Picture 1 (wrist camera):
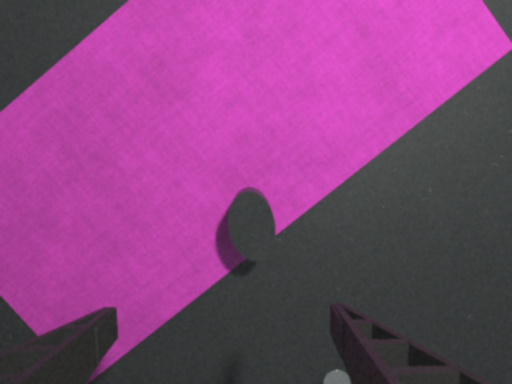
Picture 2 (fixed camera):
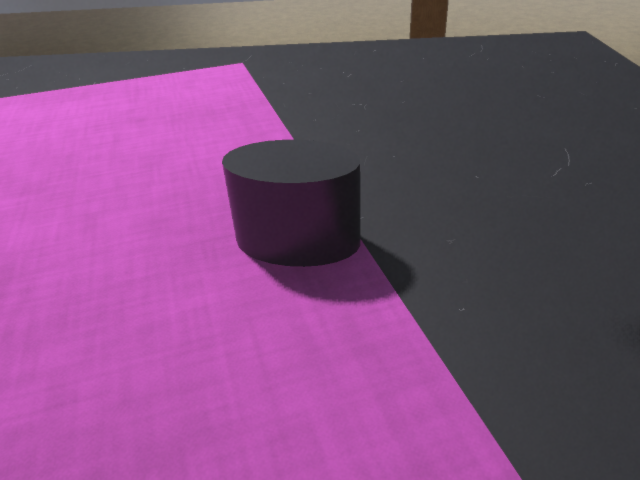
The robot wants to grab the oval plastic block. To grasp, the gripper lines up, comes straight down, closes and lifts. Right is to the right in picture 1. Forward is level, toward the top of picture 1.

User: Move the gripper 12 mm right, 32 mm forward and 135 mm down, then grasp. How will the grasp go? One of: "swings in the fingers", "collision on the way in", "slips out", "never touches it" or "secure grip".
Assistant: secure grip

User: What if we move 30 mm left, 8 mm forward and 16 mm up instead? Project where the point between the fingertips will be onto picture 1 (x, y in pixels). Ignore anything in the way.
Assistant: (139, 320)

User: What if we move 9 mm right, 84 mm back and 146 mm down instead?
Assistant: (249, 330)
